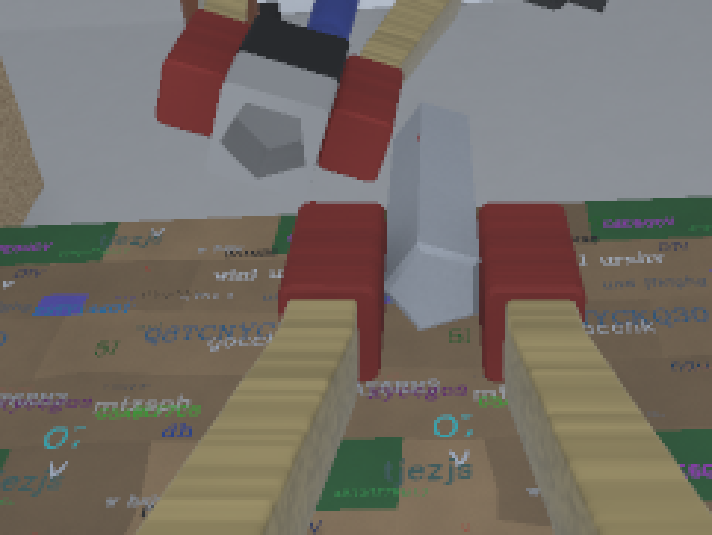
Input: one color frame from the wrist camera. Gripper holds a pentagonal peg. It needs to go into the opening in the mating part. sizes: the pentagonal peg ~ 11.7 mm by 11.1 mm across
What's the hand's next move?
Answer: Swing the pentagonal peg's tail end 9° away from the camera, pivoting on its tip. Shift the pentagonal peg 24 mm left and 9 mm away from the camera. Then push it straight in.
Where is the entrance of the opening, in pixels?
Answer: (265, 142)
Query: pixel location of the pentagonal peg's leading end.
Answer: (434, 136)
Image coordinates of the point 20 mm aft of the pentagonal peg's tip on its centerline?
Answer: (434, 196)
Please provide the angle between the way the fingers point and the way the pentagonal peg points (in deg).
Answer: 0°
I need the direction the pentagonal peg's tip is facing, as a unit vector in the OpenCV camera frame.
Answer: [0.00, -0.45, 0.89]
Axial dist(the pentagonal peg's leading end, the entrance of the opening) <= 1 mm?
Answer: Yes
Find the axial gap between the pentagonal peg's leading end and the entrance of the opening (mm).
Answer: 1 mm
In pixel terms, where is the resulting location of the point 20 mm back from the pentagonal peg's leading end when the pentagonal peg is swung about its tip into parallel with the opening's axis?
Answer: (424, 214)
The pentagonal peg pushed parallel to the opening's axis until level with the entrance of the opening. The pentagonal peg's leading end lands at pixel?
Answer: (435, 133)
